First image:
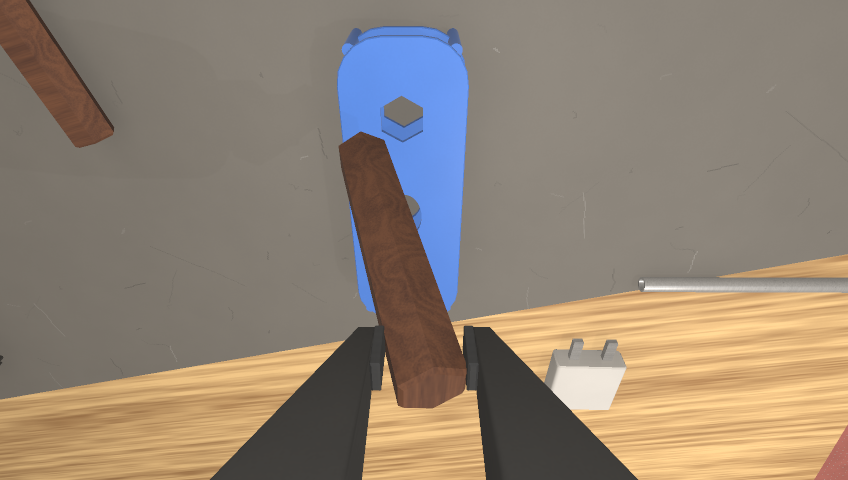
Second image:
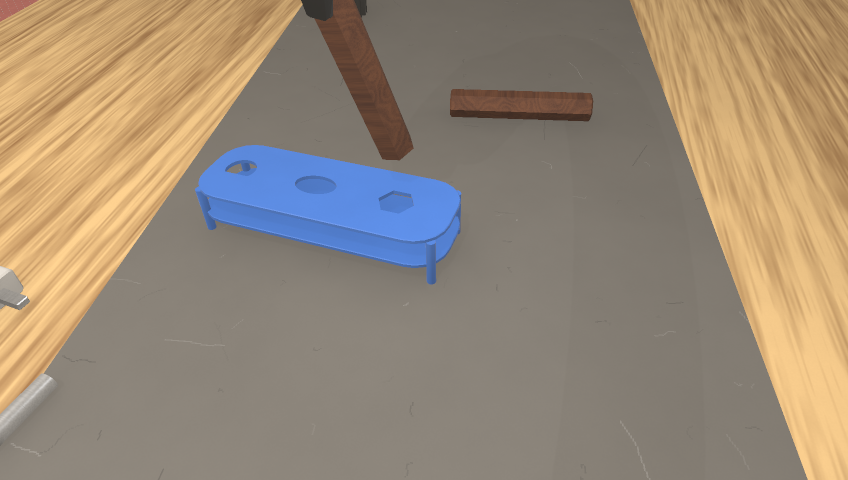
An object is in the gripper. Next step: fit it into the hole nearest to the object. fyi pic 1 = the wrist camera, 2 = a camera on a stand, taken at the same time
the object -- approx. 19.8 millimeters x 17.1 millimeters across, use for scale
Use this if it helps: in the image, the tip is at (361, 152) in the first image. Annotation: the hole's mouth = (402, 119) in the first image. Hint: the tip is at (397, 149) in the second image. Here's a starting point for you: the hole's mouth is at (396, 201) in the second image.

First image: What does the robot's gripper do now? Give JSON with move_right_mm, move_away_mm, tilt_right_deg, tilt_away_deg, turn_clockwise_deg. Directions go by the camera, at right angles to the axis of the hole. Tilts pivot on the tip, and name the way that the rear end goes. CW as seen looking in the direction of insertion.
{"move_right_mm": 13.2, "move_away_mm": -6.9, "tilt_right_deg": -17, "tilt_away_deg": -7, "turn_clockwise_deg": 0}
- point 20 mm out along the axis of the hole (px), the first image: (400, 139)
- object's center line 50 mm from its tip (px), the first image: (389, 244)
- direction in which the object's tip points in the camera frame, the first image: [-0.26, -0.69, 0.67]
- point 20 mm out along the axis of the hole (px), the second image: (394, 170)
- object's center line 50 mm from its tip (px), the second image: (363, 72)
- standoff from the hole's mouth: 23 mm
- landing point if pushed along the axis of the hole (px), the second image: (399, 184)
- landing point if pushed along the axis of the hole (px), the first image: (367, 128)
